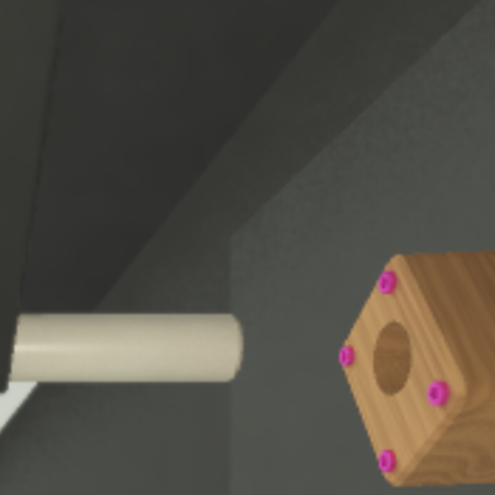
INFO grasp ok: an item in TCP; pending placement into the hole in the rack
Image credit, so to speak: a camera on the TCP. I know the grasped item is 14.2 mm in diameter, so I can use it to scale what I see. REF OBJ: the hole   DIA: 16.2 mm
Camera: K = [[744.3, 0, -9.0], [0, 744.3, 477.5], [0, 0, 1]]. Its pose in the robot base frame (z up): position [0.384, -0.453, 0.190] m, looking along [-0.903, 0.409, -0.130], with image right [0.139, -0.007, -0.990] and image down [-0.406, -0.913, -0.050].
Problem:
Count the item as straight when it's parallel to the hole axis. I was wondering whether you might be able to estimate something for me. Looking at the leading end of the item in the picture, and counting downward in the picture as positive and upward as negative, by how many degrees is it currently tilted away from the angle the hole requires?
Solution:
+2°
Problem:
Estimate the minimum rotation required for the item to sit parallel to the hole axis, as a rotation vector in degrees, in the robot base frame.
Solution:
[2, -1, 0]
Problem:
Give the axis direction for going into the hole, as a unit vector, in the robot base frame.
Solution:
[0.16, 0.03, -0.99]
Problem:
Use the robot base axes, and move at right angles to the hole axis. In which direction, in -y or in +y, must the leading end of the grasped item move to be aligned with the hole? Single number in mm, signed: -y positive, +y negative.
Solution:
0.2
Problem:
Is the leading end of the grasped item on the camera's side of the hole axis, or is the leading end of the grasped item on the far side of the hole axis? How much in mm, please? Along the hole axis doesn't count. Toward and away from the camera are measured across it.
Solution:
camera's side, 5.5 mm
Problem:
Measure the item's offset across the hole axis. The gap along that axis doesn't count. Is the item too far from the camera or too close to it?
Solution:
Too close to the camera, by 5.5 mm.
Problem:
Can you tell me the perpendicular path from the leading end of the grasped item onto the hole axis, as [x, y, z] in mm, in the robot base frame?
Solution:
[-6.5, -0.2, -1.1]
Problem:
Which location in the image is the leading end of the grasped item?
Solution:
(232, 347)
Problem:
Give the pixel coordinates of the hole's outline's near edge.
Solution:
(411, 358)
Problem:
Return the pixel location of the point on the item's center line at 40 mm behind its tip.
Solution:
(46, 347)
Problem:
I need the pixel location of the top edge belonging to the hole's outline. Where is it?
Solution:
(393, 321)
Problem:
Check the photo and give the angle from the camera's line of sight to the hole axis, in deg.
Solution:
62°
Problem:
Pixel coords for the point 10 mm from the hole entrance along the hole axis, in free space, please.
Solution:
(346, 360)
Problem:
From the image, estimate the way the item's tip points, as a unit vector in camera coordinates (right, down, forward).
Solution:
[1.00, 0.00, 0.00]
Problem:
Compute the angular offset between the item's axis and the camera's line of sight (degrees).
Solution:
72°
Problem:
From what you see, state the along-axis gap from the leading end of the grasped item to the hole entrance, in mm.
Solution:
36.9 mm
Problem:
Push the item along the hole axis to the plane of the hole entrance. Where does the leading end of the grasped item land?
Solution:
(405, 341)
